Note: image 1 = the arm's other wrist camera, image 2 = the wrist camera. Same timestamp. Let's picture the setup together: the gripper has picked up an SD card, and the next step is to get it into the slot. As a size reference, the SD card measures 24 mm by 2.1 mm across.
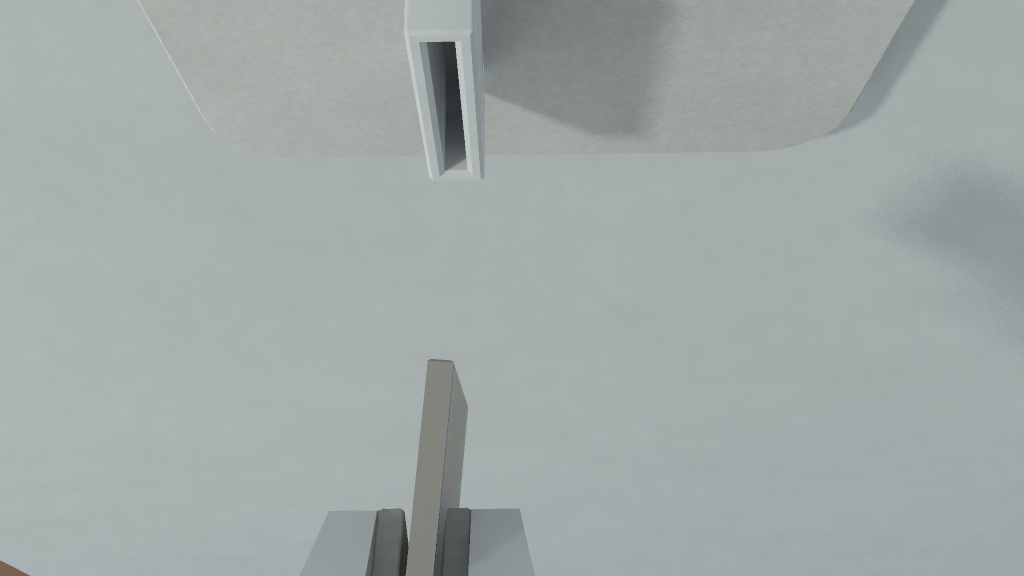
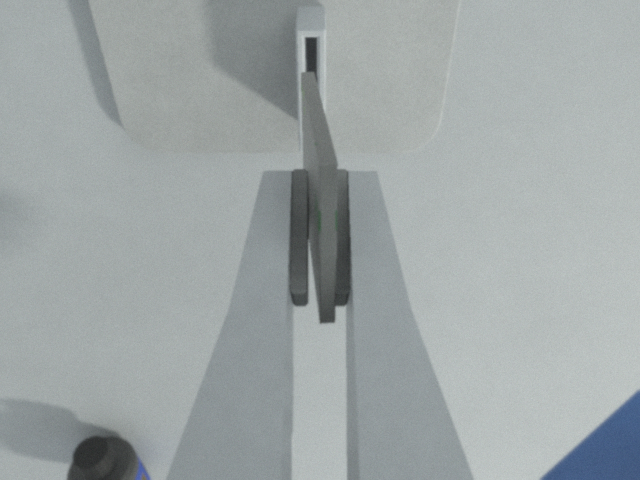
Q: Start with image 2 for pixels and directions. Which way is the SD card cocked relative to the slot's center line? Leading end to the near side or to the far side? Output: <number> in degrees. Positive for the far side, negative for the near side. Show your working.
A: If it were straight, the SD card would be seen about 30° from end-on
It's seen about 25° from end-on
Its back end leans 30 - 25 = 5° to the near side, so its leading end points to the far side
Final answer: 5
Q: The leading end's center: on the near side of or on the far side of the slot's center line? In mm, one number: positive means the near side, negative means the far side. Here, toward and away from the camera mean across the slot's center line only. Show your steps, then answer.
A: Image 2: leading end at (308, 141), slot at (311, 95)
Image 1: leading end at (450, 384), slot at (449, 117)
Let g be the gap along the axis, d the offset away from image 2's camera, and s the offset to the right in image 2
s ≈ -0.3 mm
In image 2 it looks 7.6 mm out along the axis: 0.43 g + 0.9 d = 7.6
In image 1 it looks 24.1 mm out along the axis: 0.87 g - 0.5 d + 0.01 s = 24.1
Solving: g = 25.5 mm, d = -3.8 mm
Final answer: 3.8
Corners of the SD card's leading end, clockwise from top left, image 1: (427, 358), (453, 360), (468, 405), (448, 403)
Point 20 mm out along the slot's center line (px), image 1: (447, 312)
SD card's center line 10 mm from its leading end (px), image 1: (440, 495)
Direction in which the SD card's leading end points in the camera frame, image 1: [0.08, -0.96, 0.26]
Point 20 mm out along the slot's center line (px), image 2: (310, 144)
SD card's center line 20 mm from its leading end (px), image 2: (319, 202)
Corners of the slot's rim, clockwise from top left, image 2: (304, 38), (317, 38), (317, 146), (306, 146)
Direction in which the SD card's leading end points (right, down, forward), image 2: [-0.09, -0.57, 0.82]
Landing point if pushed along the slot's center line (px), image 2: (310, 78)
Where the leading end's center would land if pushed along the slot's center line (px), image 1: (452, 136)
